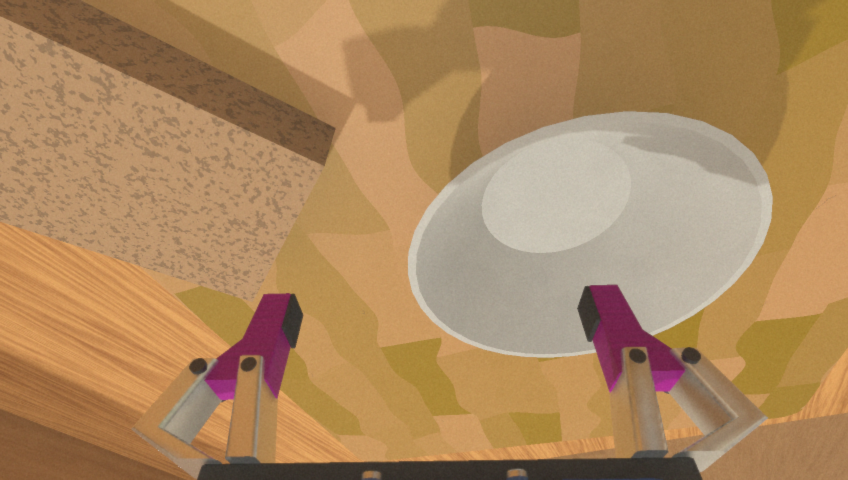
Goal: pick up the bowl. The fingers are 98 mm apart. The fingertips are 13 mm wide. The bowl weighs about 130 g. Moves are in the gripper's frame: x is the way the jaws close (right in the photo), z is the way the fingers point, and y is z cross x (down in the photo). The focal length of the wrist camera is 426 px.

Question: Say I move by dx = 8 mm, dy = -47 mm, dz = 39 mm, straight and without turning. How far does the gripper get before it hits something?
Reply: About 53 mm

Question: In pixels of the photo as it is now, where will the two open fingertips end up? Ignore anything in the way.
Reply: [312, 126] and [603, 115]

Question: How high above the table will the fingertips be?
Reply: 40 mm
